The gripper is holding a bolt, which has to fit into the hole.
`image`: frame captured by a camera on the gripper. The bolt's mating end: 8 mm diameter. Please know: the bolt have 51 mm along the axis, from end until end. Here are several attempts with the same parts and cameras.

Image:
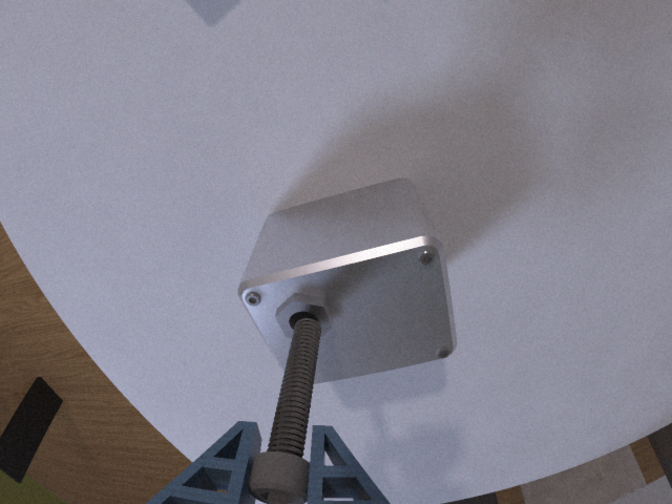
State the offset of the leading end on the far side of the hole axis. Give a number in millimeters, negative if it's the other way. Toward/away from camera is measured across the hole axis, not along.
-1
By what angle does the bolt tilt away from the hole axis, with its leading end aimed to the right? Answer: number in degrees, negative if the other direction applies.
+3
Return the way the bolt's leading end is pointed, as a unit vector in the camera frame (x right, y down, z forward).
[0.07, -0.52, 0.85]

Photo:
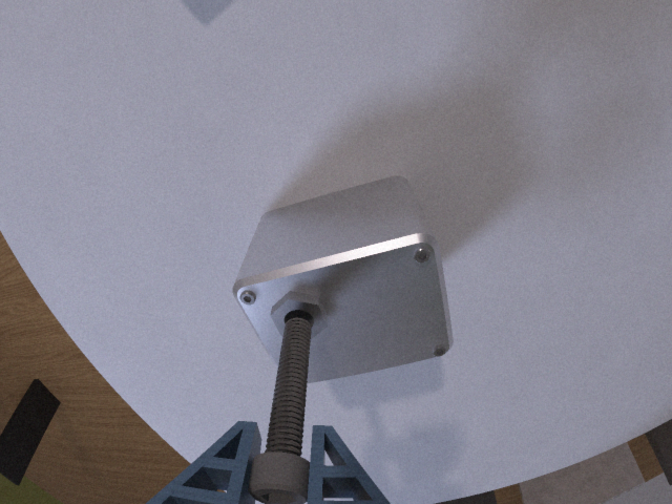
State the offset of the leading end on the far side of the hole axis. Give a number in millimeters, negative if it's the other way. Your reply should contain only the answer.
0
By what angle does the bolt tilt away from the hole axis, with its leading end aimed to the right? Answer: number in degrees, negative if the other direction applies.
0
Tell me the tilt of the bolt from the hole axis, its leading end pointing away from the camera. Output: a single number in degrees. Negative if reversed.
0
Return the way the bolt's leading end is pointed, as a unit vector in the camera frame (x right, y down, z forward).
[0.01, -0.52, 0.85]

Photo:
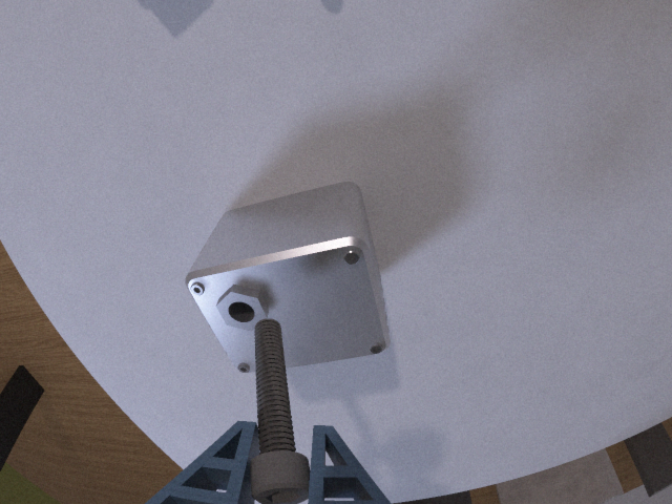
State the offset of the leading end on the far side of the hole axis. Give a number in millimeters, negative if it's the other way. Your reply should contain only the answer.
-7
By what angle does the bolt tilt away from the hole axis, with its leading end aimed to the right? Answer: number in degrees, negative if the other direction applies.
-10
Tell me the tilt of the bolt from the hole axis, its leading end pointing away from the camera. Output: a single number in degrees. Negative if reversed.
+4
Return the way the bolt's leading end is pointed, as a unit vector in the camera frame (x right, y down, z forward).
[-0.18, -0.51, 0.84]

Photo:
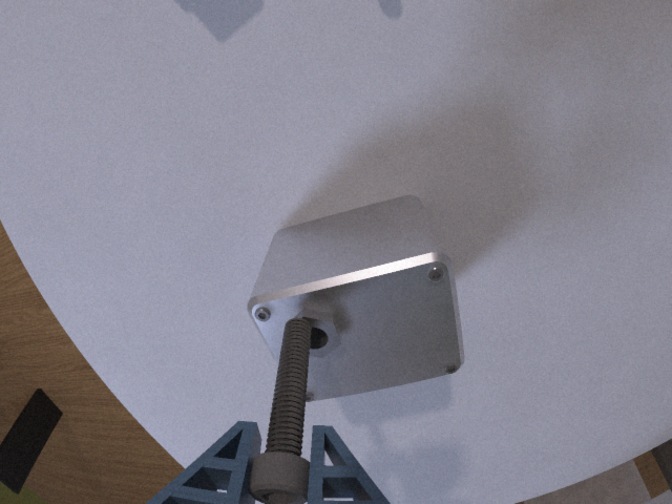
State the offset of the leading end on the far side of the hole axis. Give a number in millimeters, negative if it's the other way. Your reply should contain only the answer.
-4
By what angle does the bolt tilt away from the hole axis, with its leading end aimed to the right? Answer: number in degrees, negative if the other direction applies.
-1
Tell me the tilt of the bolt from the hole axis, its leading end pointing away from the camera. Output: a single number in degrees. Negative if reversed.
-3
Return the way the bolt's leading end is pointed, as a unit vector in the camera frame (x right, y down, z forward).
[0.01, -0.52, 0.85]

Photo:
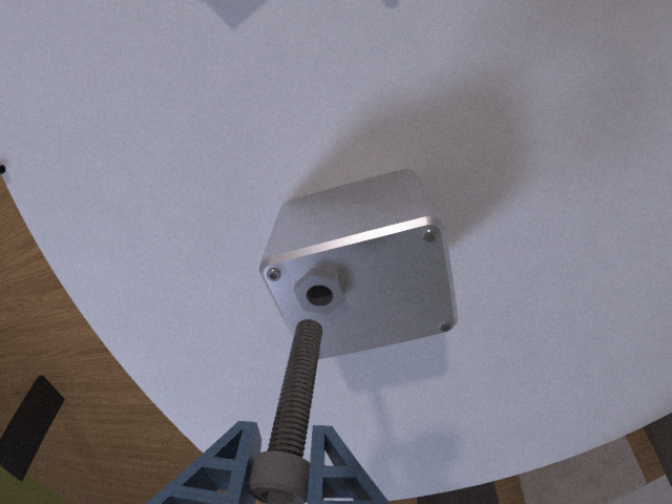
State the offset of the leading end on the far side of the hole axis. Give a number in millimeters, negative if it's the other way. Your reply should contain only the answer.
-1
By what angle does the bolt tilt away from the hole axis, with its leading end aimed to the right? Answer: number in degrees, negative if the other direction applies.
+3
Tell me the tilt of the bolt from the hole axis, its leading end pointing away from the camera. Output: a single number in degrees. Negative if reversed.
0
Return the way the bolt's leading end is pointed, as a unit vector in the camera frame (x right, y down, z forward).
[0.08, -0.51, 0.86]

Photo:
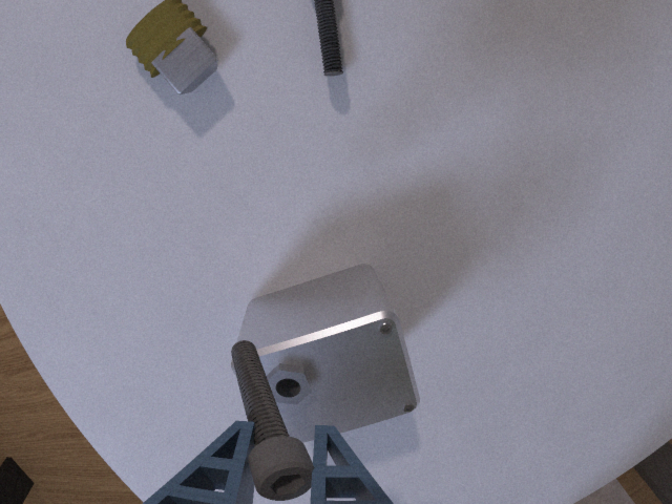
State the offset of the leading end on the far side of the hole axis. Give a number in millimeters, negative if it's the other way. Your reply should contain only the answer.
-20
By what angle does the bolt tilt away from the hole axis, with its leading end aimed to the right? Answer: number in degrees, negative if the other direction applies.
-16
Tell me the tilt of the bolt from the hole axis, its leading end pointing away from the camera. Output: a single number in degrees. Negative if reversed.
+4
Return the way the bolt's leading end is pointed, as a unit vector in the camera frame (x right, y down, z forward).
[-0.36, -0.29, 0.89]

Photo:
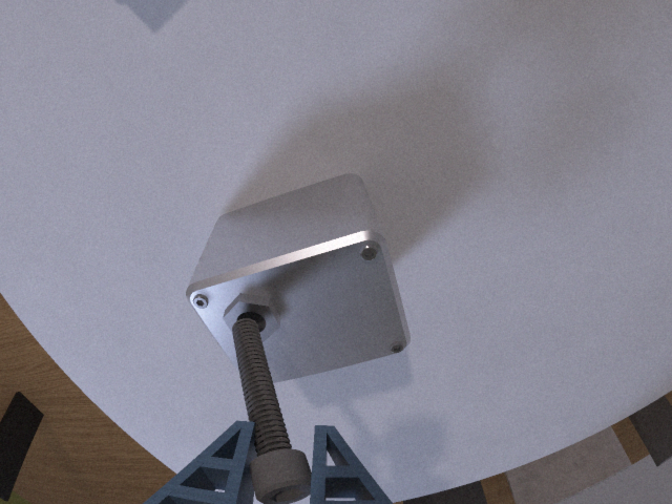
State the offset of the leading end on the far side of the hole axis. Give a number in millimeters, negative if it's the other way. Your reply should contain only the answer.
-1
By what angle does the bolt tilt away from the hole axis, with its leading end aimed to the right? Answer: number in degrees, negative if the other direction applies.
-15
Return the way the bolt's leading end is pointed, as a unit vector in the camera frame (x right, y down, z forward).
[-0.32, -0.51, 0.79]
